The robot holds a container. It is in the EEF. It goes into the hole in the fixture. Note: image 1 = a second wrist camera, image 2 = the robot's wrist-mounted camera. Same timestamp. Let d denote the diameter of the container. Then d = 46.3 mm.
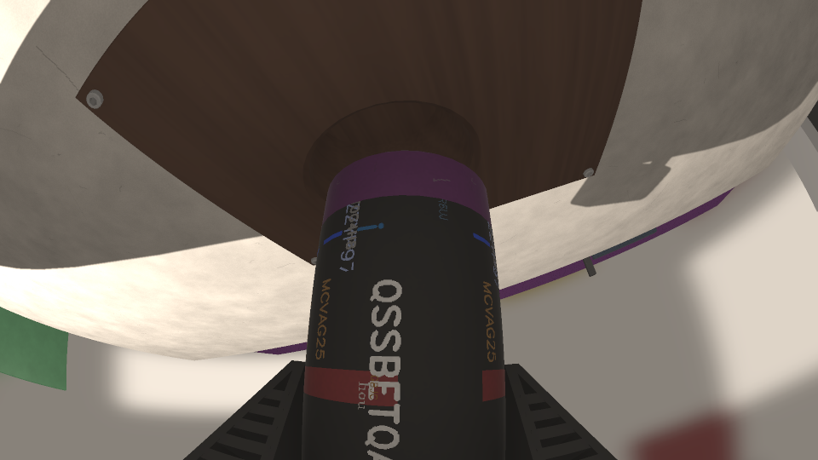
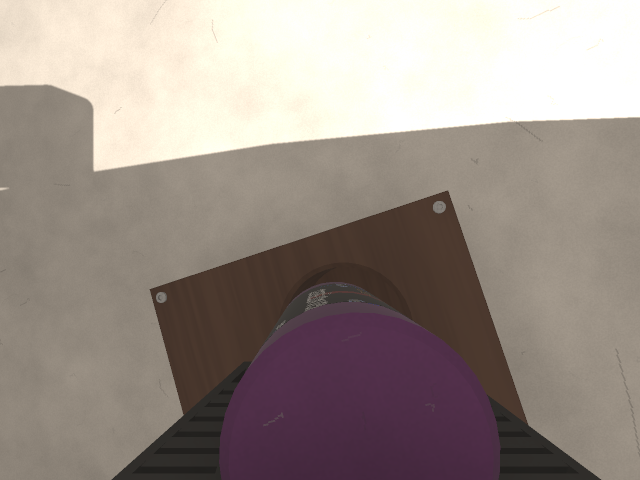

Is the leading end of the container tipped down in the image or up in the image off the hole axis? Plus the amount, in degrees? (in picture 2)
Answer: Down, 1 degree

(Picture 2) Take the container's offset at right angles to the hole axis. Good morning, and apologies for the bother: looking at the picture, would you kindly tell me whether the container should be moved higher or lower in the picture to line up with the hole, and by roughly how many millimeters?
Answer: Higher, by 1.6 mm

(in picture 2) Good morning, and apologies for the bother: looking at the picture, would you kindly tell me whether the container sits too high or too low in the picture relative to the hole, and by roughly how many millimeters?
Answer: Too low, by 1.6 mm

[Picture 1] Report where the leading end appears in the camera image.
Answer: (407, 199)

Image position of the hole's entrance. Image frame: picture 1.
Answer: (394, 174)

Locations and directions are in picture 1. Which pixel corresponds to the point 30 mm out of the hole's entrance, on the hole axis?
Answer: (414, 260)

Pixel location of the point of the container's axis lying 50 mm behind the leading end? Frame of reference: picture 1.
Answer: (404, 380)

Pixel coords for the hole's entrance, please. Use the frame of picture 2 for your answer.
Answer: (343, 330)

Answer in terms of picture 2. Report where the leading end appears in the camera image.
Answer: (335, 340)

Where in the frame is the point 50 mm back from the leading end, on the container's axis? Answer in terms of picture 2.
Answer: (343, 376)

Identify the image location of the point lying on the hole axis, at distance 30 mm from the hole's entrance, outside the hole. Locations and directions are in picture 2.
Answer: (331, 347)

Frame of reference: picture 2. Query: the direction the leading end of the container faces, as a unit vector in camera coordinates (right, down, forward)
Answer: [0.00, 0.04, 1.00]

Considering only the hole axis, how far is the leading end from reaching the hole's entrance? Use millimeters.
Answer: 11.5 mm

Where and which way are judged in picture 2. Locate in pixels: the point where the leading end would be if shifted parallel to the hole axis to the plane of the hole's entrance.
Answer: (339, 334)

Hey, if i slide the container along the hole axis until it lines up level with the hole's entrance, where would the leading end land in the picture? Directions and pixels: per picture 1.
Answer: (400, 170)

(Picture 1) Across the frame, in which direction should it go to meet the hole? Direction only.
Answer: left

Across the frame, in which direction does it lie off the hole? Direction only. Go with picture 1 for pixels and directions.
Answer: right
